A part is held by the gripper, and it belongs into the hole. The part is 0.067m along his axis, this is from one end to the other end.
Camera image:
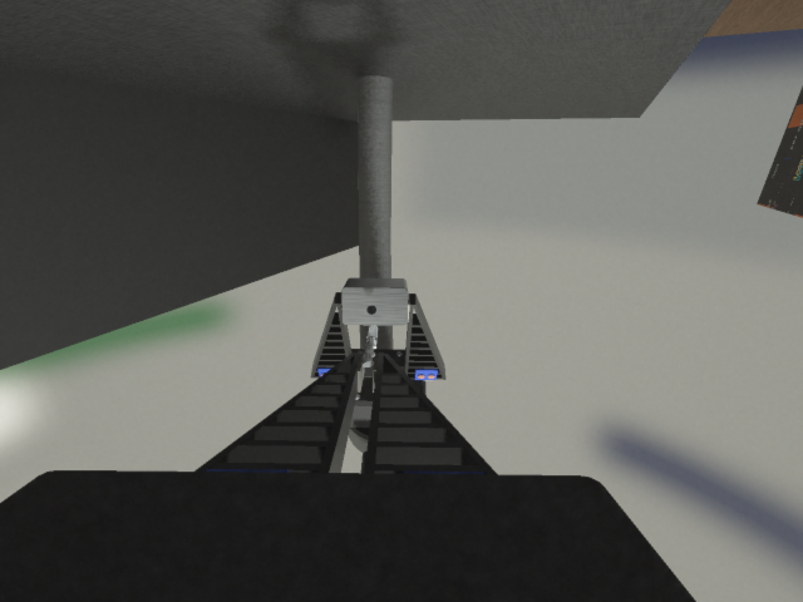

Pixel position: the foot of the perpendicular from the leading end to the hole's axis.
(370, 315)

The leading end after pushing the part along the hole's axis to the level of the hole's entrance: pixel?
(374, 322)

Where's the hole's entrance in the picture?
(371, 309)

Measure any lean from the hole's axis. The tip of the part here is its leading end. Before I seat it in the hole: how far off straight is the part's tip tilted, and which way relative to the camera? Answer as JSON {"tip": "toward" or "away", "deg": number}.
{"tip": "away", "deg": 8}

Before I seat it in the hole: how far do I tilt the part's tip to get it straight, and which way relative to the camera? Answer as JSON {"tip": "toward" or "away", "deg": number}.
{"tip": "toward", "deg": 8}

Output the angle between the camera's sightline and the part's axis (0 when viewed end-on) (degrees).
12

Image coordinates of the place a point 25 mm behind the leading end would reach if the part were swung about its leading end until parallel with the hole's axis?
(371, 345)

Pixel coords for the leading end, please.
(373, 328)

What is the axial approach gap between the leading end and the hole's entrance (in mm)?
10.6

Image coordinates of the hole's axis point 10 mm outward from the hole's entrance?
(370, 314)

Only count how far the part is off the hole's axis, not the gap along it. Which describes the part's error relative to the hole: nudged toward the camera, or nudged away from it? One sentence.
It's nudged away from the camera.

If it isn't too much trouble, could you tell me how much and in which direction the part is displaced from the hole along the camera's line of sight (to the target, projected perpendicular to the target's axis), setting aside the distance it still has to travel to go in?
7.8 mm away from the camera

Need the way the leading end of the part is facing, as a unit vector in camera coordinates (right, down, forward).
[-0.03, -0.14, 0.99]
